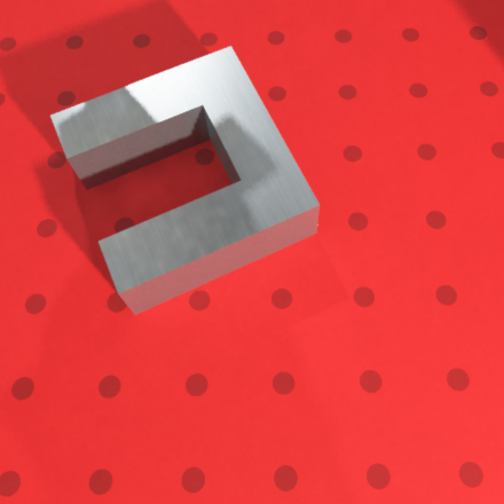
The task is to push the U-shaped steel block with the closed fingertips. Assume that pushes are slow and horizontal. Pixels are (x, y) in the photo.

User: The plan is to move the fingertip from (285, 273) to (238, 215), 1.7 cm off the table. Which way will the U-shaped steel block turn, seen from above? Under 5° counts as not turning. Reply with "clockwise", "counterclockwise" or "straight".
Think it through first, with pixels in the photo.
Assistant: In the photo, it goes mostly up.
The center of mass is at (197, 169).
The push's line passes through the center of mass.
Pushing up, through the center of mass, slides it with almost no turn.
Answer: straight
